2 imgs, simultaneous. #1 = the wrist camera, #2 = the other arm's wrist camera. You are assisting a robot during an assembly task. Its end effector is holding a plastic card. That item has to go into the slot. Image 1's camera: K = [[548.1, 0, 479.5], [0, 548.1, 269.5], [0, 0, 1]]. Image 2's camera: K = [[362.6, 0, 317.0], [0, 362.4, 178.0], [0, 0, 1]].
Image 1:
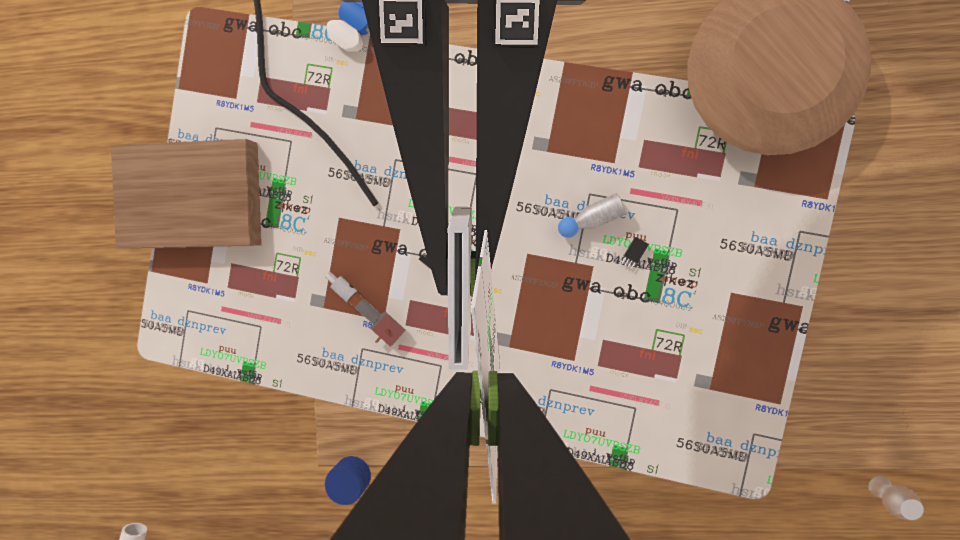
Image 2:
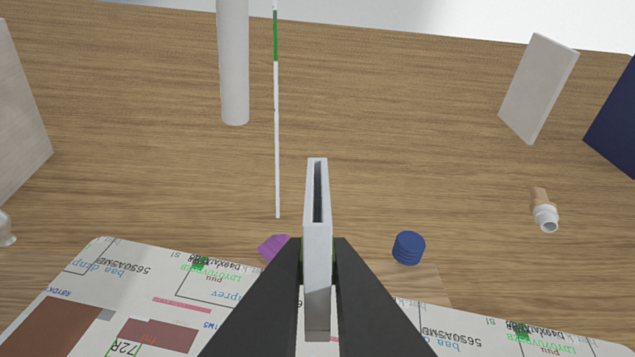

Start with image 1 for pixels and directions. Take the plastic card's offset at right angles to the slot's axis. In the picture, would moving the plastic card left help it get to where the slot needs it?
Yes

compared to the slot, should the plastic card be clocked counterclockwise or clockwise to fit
clockwise

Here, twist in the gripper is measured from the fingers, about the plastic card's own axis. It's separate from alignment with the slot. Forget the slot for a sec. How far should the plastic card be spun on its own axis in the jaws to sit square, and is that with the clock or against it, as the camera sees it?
6 degrees with the clock

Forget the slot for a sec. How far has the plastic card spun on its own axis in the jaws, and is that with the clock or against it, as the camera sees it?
6 degrees against the clock

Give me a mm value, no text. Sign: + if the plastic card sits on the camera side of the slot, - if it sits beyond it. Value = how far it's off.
3.8

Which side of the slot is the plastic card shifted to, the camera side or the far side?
The camera side, 3.8 mm.

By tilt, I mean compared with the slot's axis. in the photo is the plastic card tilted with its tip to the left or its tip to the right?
right

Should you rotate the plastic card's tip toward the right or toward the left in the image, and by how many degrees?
Toward the left, 2°
